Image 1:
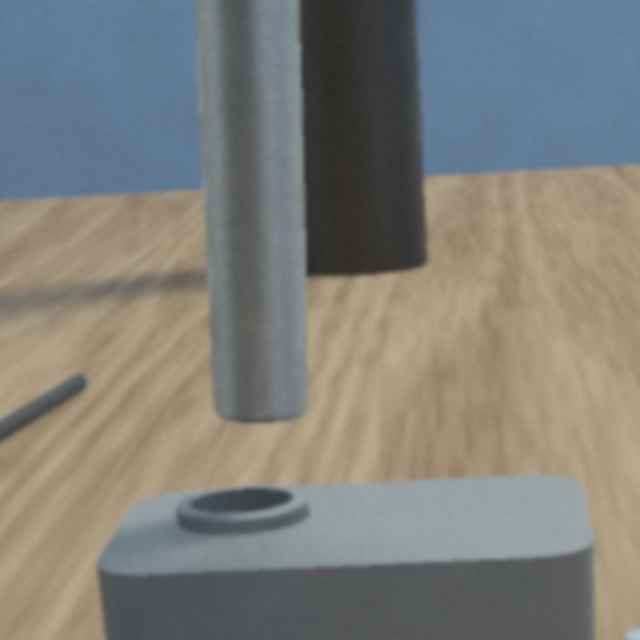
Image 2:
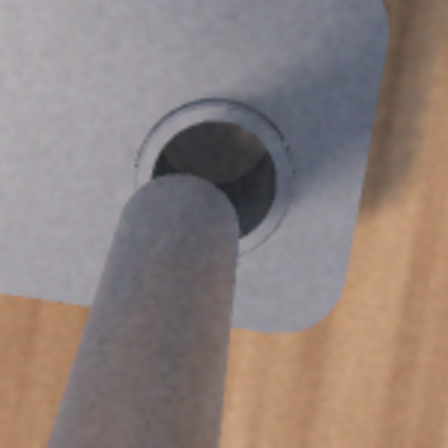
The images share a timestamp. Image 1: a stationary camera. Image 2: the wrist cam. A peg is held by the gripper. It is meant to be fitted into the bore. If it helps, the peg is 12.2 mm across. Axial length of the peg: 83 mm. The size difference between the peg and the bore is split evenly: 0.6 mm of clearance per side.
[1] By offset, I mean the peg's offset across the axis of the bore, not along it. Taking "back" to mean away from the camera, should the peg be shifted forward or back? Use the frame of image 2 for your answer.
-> forward
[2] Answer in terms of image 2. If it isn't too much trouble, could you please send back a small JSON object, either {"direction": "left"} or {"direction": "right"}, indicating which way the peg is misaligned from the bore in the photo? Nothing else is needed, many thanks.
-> {"direction": "left"}
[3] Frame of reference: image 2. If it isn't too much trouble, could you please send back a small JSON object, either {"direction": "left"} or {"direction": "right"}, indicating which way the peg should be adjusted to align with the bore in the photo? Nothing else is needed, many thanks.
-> {"direction": "right"}
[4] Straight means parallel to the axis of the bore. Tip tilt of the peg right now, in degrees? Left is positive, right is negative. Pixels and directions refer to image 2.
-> -3°
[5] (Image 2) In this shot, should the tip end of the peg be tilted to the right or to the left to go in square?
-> It should be tilted to the left.
